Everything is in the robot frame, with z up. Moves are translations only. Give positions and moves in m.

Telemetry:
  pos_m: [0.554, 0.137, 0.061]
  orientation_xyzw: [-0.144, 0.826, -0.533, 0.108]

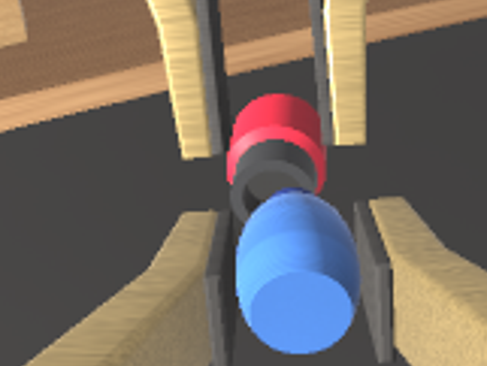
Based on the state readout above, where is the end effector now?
[0.554, 0.137, 0.061]
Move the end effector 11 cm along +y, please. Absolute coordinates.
[0.554, 0.247, 0.061]
